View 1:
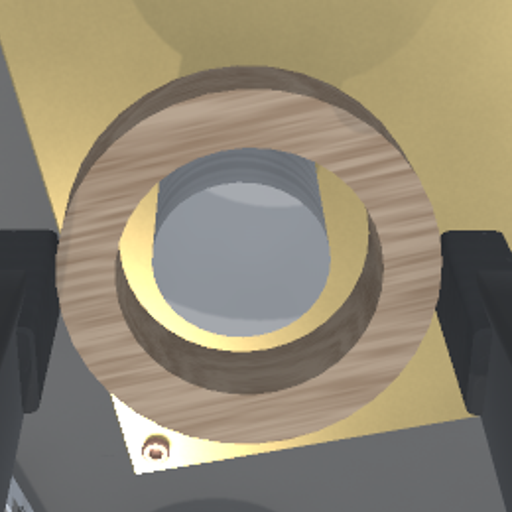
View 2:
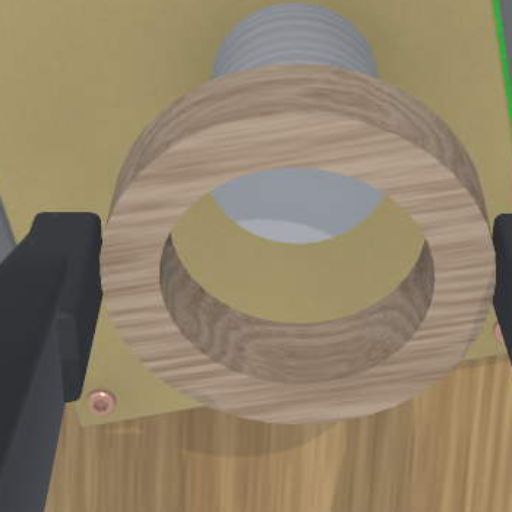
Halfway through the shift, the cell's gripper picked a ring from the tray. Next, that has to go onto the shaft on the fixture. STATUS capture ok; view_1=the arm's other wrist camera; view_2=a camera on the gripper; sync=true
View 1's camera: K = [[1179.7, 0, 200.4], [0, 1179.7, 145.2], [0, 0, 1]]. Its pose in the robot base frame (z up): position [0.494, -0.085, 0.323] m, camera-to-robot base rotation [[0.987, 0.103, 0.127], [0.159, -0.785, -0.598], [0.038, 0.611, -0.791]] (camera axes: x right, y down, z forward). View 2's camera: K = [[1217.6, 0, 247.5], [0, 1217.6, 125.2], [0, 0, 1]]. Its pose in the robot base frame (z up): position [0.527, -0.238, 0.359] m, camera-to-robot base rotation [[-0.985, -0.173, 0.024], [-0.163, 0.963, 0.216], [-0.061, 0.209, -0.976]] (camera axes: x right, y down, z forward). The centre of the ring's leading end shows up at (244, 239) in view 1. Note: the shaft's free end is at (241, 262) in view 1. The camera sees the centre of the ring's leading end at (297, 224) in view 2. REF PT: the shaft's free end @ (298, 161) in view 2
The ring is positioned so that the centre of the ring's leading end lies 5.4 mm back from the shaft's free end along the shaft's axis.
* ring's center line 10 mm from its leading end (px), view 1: (248, 269)
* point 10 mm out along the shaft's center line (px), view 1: (242, 299)
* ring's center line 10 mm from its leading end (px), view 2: (296, 271)
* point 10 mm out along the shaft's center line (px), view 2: (300, 196)
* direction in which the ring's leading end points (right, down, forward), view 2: [0.05, -0.53, 0.85]
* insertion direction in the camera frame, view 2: [0.01, -0.42, 0.91]
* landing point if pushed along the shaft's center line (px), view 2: (296, 205)
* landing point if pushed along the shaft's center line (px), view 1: (243, 220)
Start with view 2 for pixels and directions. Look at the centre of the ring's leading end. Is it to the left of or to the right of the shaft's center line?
left
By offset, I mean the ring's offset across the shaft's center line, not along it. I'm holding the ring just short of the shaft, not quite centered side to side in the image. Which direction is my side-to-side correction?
Rightward.
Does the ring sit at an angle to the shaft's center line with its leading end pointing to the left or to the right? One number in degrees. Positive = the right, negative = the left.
+2
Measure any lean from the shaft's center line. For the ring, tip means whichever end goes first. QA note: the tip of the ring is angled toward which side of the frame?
Right
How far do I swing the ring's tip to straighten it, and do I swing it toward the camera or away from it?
7°, away from the camera
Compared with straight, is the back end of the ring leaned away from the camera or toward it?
Away from the camera
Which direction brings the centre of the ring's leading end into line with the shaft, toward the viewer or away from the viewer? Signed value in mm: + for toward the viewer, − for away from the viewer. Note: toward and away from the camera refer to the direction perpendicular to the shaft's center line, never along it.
+6.8
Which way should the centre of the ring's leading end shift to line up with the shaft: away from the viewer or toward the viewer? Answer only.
toward
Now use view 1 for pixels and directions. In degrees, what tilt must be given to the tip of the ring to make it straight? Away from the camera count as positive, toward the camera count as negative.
-7°
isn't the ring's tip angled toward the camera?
no
